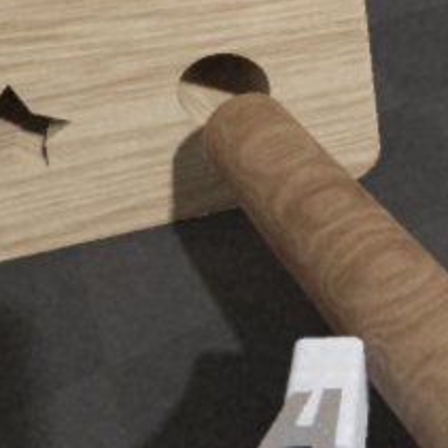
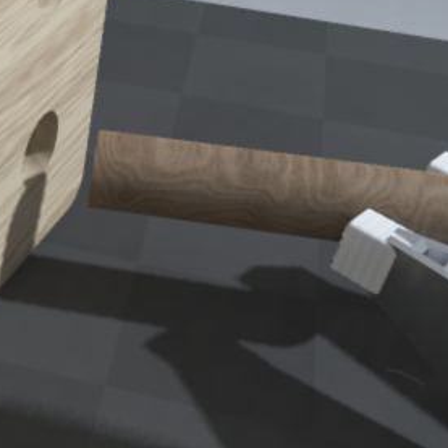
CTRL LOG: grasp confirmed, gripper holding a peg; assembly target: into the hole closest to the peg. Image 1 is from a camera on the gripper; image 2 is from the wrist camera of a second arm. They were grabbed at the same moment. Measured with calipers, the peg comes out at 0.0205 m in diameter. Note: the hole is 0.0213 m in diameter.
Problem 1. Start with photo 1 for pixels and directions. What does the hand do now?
Swing the peg's tail end 18° to the left and 3° away from the viewer, pivoting on its leading end. Shift the peg 3.2 mm to the left and 2.2 mm toward the viewer. Then slide it straight in.
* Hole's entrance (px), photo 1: [224, 92]
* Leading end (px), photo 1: [245, 134]
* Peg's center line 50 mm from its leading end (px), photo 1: [358, 264]
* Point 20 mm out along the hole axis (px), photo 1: [231, 141]
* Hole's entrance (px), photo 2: [40, 149]
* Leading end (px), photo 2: [94, 168]
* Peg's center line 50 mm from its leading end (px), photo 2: [286, 194]
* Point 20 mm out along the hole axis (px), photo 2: [108, 172]
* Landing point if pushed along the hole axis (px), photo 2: [44, 151]
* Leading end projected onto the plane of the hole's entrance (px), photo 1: [239, 98]
